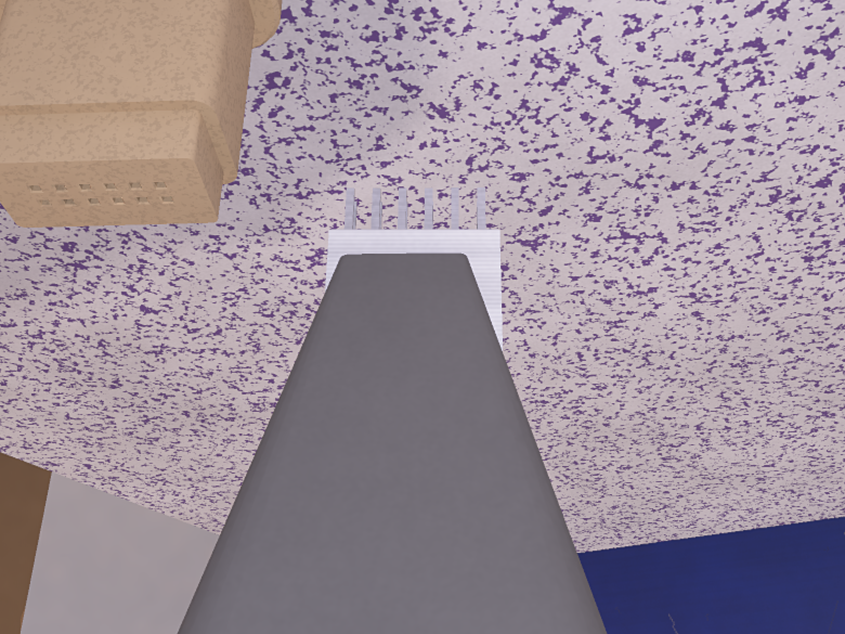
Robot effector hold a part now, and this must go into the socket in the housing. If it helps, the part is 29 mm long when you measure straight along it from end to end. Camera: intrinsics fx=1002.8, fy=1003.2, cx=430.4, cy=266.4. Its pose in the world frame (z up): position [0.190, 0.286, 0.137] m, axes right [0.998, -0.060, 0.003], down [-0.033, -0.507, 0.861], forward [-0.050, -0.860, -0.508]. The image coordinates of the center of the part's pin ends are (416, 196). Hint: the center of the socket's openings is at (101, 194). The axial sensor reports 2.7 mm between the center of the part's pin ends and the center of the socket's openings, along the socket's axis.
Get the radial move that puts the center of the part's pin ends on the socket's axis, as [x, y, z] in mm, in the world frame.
[-44.2, -0.5, 0.0]

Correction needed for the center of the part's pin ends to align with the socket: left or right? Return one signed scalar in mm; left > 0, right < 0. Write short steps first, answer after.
Tip at (416, 196), socket at (101, 194)
Gap along the axis ≈ 2.7 mm
Pushed straight in, it lands at (416, 180)
Its miss has a component of 311.8 px right
Scale that way ≈ 7.33 px/mm
Offset = 311.8 / 7.33 = 42.5 mm
=> 42.5

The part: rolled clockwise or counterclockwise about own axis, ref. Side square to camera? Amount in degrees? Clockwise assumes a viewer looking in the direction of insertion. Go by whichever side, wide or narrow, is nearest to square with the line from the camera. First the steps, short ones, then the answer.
Across its tip, its midline runs from (348, 196) to (484, 196)
Square to the camera, that would run from (347, 195) to (484, 198)
So it's rolled about 2° counterclockwise
=> 2 degrees counterclockwise

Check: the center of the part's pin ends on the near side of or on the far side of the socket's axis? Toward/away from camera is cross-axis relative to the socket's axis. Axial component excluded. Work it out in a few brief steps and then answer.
Tip at (416, 196), socket at (101, 194)
Gap along the axis ≈ 2.7 mm
Pushed straight in, it lands at (416, 180)
Its miss has a component of 49.7 px to the near side
Scale that way ≈ 4.1 px/mm
Offset = 49.7 / 4.1 = 12.1 mm
=> near side

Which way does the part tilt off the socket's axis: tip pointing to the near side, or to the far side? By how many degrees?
3 degrees to the near side

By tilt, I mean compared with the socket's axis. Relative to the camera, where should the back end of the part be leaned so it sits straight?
Toward the camera

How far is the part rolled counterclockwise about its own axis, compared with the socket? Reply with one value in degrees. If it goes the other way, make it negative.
-1

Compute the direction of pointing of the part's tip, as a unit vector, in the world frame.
[0.02, 0.05, -1.00]

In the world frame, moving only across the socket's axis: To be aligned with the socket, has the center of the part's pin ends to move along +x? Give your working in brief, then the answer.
Move right ≈ -42.5 mm, along [0.96, -0.26, 0.00]
Move to the far side ≈ 12.1 mm, along [-0.26, -0.96, 0.00]
x: -42.5 × 0.96 + 12.1 × -0.26 = -43.9 mm
=> no
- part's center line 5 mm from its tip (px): (415, 228)
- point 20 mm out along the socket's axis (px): (76, 321)
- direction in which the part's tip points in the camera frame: [0.01, -0.89, 0.47]
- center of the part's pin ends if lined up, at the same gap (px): (98, 210)
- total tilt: 3 degrees
